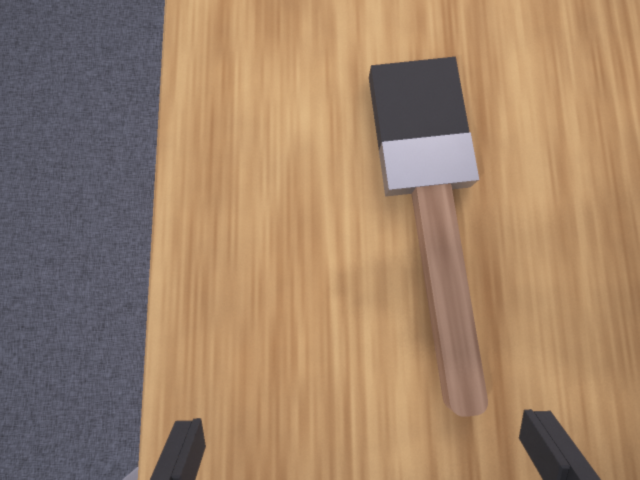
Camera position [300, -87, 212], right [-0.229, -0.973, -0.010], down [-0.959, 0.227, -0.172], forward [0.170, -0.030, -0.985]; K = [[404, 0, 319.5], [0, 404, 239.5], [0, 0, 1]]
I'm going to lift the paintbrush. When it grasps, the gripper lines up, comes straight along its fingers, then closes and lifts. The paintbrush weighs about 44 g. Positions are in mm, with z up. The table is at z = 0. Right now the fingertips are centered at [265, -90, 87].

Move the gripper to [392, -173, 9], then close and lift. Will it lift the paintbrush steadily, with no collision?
Yes

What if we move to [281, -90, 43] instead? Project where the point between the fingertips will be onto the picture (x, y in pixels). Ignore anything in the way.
[342, 355]

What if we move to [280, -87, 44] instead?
[333, 359]

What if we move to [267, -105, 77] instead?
[403, 400]
